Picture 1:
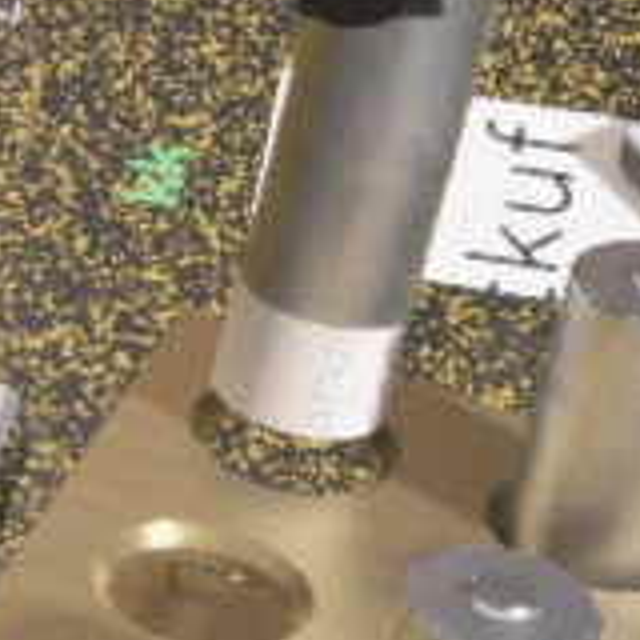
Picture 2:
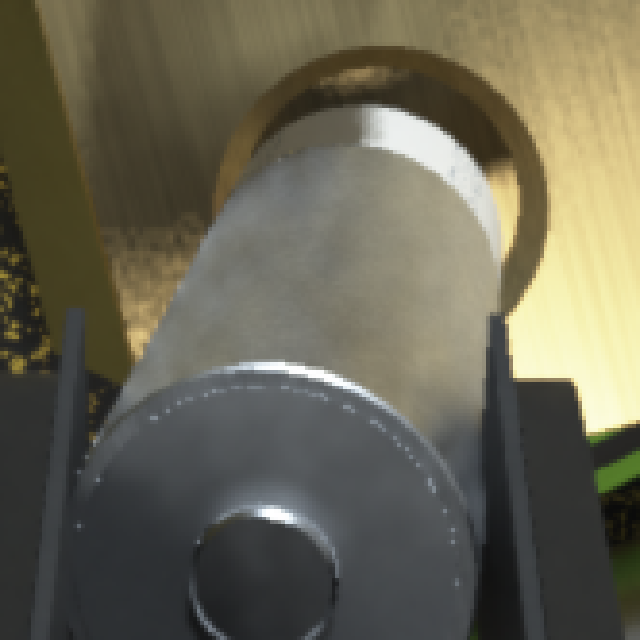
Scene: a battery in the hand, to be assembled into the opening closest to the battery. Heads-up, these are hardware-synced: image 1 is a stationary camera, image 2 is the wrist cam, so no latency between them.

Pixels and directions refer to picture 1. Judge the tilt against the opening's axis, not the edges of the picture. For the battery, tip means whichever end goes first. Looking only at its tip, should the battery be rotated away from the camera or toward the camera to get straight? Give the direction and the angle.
Away from the camera, 6°
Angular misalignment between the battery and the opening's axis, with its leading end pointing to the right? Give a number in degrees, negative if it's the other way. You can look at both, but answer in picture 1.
-2
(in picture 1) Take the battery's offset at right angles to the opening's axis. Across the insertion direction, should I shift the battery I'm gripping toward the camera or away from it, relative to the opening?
I should shift it toward the camera.
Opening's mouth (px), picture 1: (294, 436)
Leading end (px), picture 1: (296, 399)
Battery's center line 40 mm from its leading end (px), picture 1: (379, 93)
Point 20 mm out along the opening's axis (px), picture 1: (328, 292)
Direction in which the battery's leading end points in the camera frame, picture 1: [-0.18, 0.84, 0.52]
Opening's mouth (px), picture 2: (381, 211)
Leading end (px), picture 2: (362, 242)
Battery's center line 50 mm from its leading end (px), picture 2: (302, 448)
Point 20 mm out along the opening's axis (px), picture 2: (394, 272)
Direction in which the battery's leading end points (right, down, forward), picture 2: [0.10, -0.12, 0.99]
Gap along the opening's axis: 4 mm
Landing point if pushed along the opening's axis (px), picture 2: (360, 231)
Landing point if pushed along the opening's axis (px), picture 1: (290, 425)
